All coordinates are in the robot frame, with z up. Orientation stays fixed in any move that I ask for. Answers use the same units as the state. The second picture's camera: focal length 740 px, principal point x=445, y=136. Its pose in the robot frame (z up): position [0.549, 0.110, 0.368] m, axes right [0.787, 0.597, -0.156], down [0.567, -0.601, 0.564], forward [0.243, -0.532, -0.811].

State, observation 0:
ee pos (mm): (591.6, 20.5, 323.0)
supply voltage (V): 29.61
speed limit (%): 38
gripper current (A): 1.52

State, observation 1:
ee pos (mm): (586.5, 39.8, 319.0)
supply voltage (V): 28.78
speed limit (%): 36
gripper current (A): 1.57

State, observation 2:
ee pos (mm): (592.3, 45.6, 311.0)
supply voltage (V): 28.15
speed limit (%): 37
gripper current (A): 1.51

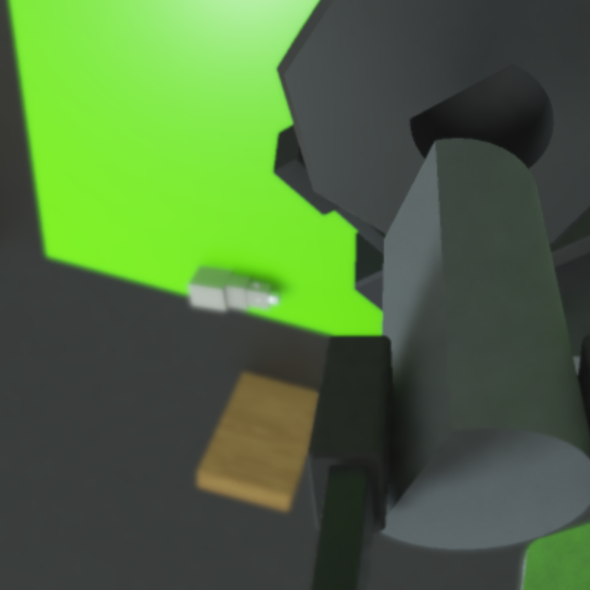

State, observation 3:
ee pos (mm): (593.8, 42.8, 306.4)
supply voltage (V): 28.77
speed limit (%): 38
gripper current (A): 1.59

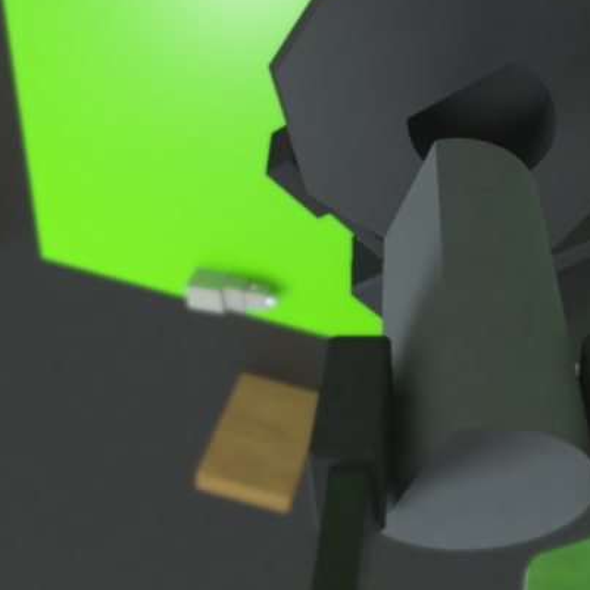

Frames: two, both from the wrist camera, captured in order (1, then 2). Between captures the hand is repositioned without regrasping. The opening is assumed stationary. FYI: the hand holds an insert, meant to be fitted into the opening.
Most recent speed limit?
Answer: 38%
